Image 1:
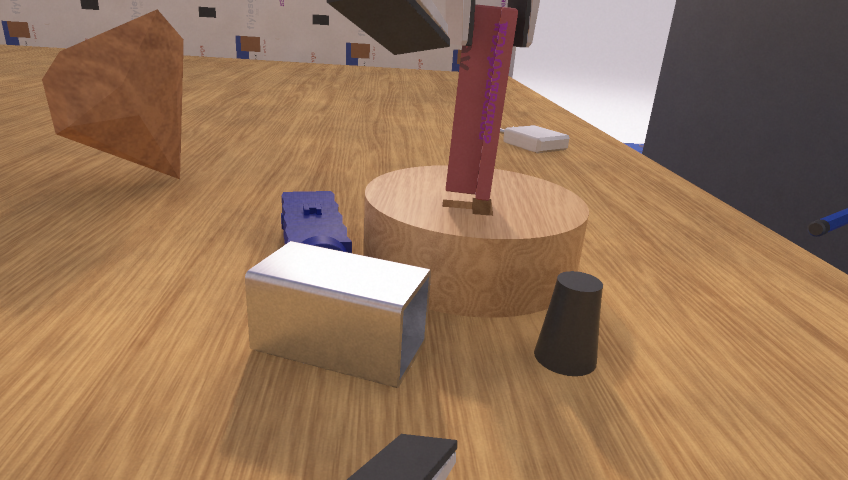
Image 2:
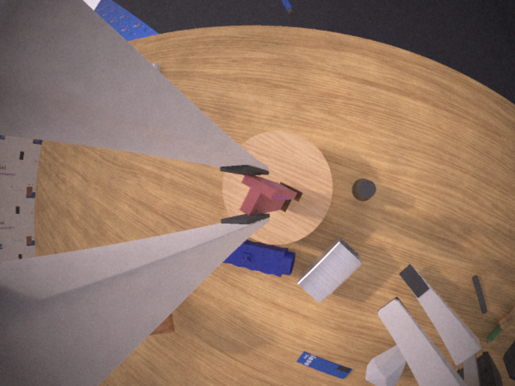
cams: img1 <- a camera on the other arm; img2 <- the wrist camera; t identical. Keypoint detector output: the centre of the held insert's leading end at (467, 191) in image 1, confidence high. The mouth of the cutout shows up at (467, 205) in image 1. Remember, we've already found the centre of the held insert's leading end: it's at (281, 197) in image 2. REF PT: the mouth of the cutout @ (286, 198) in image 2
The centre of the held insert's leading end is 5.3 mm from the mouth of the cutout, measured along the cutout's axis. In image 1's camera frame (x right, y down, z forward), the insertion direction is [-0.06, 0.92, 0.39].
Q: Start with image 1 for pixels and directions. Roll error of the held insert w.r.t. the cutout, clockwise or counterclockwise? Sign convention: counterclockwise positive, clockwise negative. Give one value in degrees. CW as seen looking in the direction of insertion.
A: -1
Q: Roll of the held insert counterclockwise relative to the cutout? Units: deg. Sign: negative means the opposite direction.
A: -1
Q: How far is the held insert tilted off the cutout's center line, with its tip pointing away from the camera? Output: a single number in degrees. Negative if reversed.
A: 1
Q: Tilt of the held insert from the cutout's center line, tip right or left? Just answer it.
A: Left
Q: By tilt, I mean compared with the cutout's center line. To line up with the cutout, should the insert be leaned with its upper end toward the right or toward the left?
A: Its upper end should be leaned toward the left.
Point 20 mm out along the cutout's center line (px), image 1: (471, 159)
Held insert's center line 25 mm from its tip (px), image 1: (474, 134)
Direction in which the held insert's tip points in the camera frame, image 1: [-0.09, 0.91, 0.41]
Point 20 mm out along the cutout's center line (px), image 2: (280, 198)
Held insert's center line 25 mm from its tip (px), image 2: (274, 197)
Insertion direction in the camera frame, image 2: [0.34, 0.01, 0.94]
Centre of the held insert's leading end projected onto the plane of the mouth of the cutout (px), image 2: (283, 197)
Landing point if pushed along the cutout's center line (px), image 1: (466, 203)
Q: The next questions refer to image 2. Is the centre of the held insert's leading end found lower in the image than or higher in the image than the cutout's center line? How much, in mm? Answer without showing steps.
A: 1 mm higher
